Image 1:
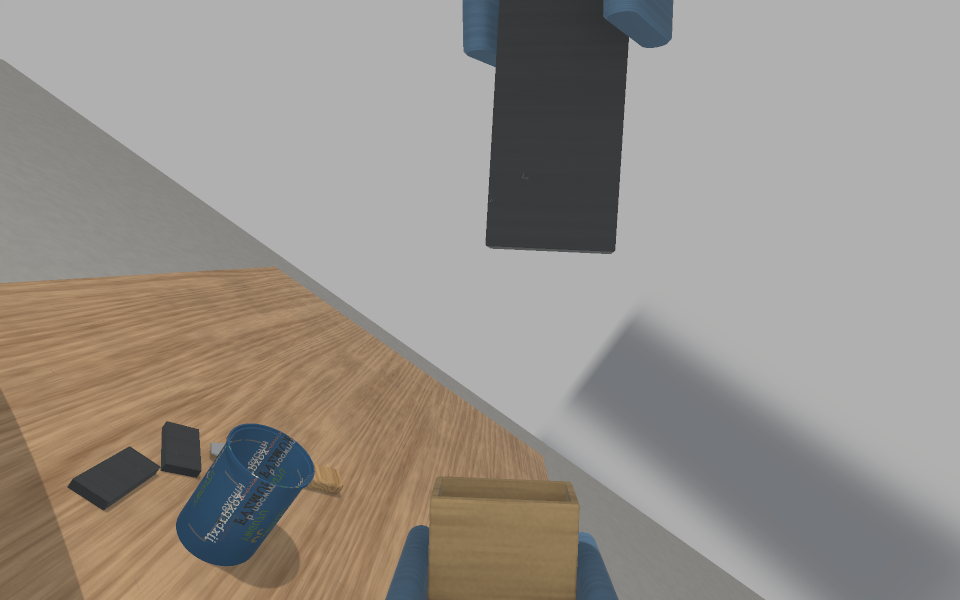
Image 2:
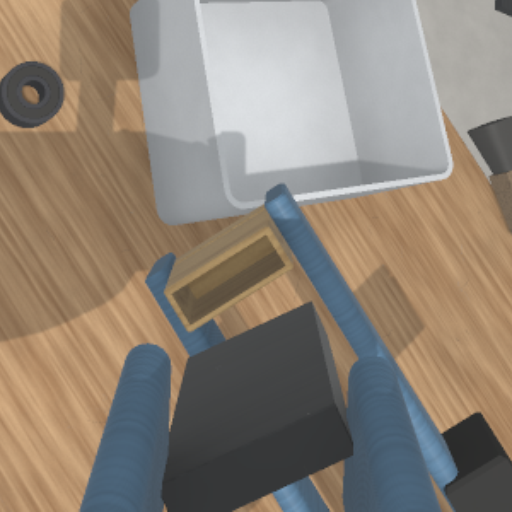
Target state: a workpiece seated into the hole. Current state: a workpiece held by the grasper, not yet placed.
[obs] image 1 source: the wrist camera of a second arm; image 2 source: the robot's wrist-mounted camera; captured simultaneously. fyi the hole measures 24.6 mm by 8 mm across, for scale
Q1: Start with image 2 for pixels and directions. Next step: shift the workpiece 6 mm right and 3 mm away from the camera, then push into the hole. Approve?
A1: No. That move goes the wrong way. Swing the workpiece's tail end 2.8° away from the camera, pivoting on its tip. Turn it 7.3° counterclockwise, as seen from its tail end. Shift the workpiece 6 mm left and 3 mm away from the camera. Then slide it straight in.

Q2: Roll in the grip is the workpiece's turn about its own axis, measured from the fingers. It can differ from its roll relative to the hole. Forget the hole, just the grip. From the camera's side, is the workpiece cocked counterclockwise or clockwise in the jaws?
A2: counterclockwise

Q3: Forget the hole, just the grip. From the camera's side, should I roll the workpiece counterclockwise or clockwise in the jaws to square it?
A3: clockwise

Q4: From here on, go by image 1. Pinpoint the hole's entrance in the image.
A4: [504, 489]

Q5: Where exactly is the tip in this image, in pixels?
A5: [549, 250]

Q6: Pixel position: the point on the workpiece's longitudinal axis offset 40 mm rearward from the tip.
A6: [562, 28]

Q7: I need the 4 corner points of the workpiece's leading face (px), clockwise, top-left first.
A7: [485, 245], [615, 251], [611, 254], [489, 248]

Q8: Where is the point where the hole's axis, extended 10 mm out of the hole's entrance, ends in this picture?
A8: [505, 438]

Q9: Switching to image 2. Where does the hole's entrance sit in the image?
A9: [228, 279]

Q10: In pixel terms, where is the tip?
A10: [257, 346]

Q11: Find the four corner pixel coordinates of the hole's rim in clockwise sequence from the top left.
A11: [171, 293], [266, 234], [285, 265], [190, 325]

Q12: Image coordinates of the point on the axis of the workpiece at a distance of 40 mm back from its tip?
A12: [256, 450]

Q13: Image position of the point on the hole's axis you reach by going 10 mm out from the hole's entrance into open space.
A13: [226, 293]

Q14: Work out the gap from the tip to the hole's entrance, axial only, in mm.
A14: 46 mm

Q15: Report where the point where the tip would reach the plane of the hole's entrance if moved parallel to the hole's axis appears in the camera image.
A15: [257, 269]

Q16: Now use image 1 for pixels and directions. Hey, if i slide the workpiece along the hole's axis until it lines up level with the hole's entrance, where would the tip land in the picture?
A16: [540, 494]

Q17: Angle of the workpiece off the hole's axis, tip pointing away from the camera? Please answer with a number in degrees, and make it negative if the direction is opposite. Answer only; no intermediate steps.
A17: -2.4

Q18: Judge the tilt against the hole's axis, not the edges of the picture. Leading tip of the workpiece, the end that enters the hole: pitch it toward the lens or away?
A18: Away
